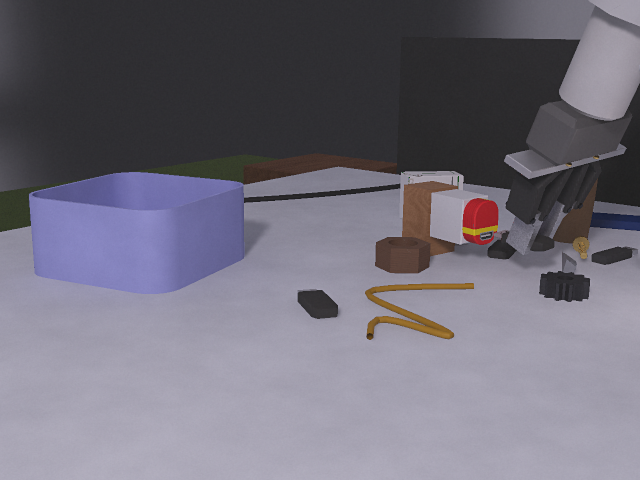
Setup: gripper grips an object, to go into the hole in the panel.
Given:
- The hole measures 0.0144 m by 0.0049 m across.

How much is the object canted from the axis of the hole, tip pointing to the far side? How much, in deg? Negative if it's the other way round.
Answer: -1
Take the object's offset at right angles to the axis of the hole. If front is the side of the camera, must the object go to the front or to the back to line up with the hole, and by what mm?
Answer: To the front, 5.8 mm.
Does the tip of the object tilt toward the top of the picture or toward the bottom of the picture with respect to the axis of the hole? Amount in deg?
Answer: 0°
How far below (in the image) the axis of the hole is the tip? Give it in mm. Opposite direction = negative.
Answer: -4.0
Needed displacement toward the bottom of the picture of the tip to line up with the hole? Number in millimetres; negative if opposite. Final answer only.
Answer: +4.0
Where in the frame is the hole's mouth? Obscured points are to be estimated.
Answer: (486, 235)
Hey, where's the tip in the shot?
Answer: (499, 233)
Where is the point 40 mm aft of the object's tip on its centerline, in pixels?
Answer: (540, 243)
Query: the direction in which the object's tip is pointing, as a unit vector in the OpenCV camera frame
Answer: [-0.62, -0.20, 0.76]
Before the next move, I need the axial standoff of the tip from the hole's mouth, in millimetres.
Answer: 7.8 mm
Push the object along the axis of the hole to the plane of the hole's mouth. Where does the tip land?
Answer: (492, 232)
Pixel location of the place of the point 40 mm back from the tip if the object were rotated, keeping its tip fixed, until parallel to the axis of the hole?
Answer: (539, 244)
